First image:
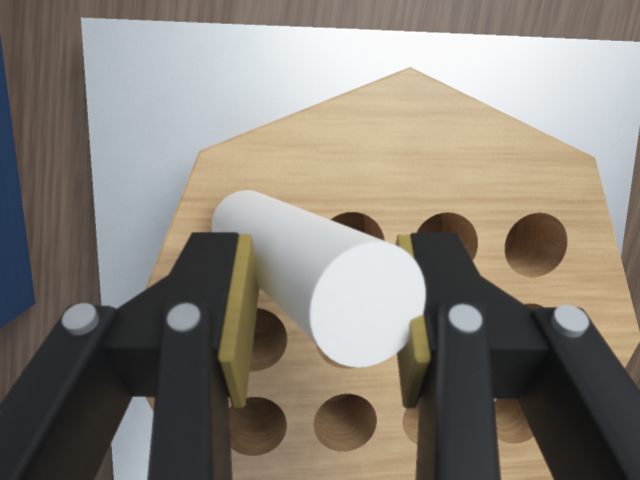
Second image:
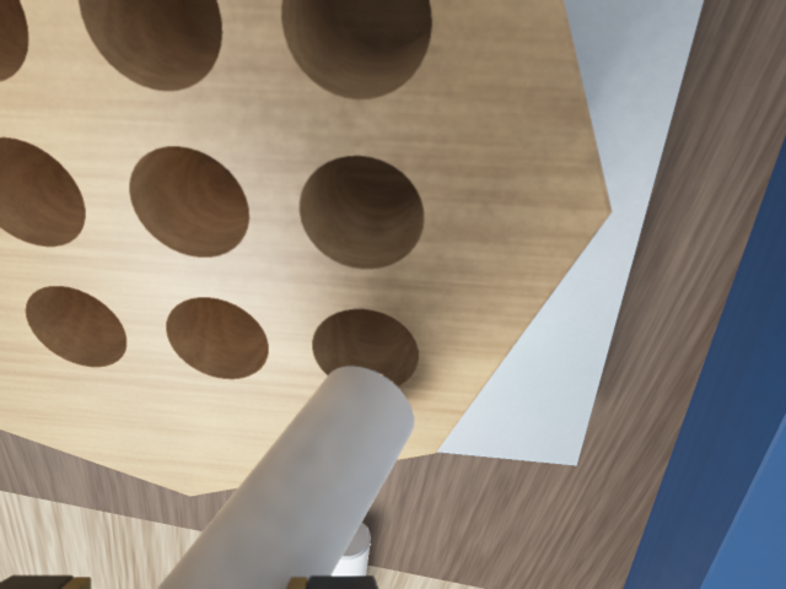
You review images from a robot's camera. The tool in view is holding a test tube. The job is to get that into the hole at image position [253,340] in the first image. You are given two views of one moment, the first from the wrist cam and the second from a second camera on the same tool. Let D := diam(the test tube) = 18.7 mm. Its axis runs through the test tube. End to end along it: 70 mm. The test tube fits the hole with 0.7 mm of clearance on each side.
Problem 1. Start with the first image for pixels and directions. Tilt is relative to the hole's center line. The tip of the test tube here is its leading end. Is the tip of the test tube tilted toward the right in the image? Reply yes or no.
no
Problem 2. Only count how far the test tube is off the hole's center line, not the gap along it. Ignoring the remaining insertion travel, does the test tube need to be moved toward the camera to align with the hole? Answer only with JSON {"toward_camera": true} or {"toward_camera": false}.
{"toward_camera": false}
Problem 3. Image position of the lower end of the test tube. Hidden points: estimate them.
(245, 224)
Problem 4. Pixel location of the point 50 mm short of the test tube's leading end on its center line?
(317, 271)
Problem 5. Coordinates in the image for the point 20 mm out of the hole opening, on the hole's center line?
(251, 370)
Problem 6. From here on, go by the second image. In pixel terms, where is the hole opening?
(361, 215)
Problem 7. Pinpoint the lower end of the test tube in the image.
(370, 403)
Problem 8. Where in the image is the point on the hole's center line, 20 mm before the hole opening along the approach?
(336, 285)
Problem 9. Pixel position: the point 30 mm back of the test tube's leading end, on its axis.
(280, 535)
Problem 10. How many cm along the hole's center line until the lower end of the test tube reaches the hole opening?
0.58 cm
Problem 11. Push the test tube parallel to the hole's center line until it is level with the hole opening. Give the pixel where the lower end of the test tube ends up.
(374, 382)
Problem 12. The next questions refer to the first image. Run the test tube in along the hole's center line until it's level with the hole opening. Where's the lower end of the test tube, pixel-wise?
(246, 221)
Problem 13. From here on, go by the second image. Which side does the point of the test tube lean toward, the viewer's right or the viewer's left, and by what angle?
The viewer's right, 17°
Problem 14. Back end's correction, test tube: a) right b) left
a
